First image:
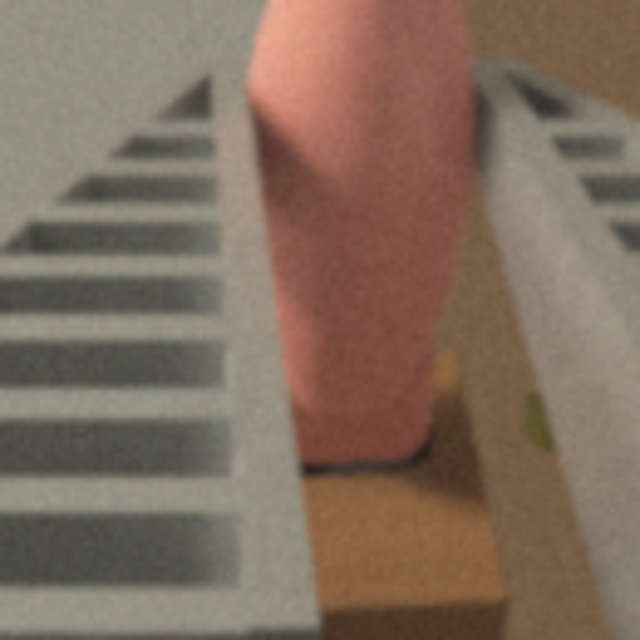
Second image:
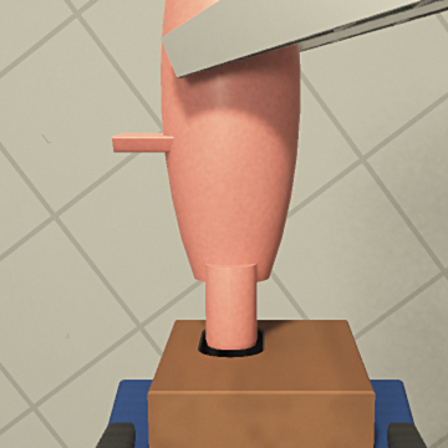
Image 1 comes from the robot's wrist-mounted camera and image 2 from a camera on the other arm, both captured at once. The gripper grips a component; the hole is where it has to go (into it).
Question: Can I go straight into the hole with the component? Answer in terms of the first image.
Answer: Yes. It's lined up and straight, so push it straight in.
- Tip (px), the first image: (337, 431)
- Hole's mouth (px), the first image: (331, 434)
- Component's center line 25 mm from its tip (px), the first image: (349, 262)
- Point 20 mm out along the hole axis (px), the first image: (340, 302)
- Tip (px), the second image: (232, 335)
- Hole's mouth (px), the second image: (232, 340)
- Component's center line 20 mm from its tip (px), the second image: (231, 205)
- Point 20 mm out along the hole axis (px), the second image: (231, 209)
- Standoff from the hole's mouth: 0.6 mm
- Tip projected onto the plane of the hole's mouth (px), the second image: (232, 339)
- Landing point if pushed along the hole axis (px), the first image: (337, 434)
